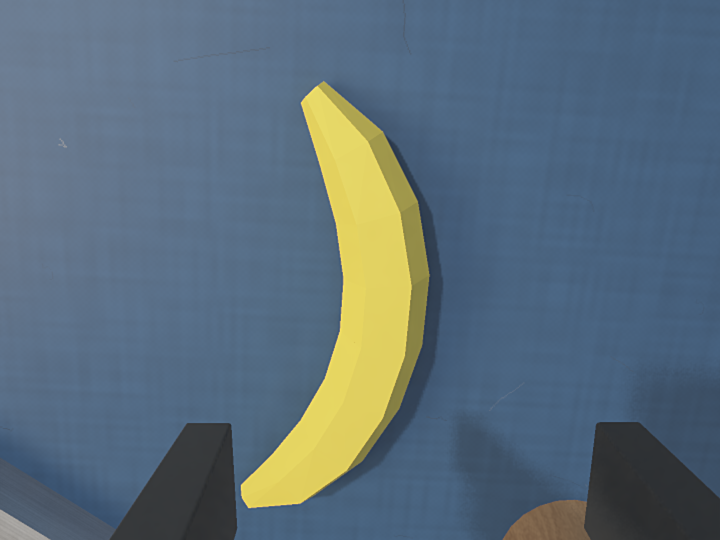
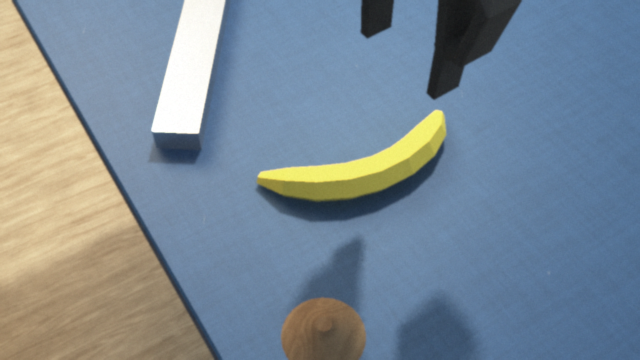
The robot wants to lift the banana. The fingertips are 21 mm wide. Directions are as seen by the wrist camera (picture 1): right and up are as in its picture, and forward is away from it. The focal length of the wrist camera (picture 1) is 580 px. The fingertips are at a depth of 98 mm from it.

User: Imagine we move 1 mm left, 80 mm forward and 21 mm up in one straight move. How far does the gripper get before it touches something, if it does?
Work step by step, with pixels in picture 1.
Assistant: Path of the gripper's tip: [412, 477] to [386, 317]
Height above the table: 123 mm to 40 mm
Nothing is in the way.
Answer: All the way

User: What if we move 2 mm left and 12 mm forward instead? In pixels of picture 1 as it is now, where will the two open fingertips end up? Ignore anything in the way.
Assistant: [237, 453] and [553, 452]

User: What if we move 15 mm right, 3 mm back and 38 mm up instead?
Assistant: [322, 253] and [686, 254]

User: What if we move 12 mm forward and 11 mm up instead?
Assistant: [248, 396] and [564, 395]

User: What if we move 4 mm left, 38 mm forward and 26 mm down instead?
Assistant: [253, 529] and [508, 528]

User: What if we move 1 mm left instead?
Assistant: [229, 478] and [584, 477]
